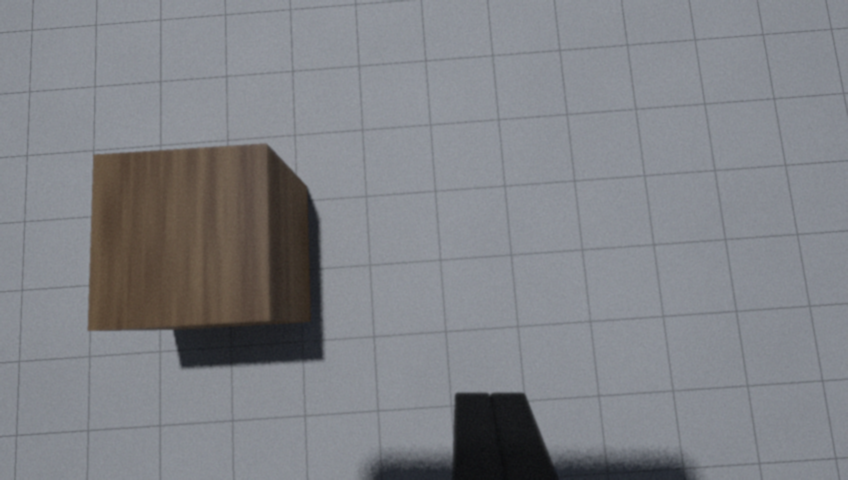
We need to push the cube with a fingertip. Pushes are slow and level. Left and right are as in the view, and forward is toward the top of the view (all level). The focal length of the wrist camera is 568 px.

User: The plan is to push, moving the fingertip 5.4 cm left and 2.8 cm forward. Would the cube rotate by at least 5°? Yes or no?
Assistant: Yes

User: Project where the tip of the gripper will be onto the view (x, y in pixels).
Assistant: [237, 275]

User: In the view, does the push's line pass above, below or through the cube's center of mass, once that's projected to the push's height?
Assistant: Below it
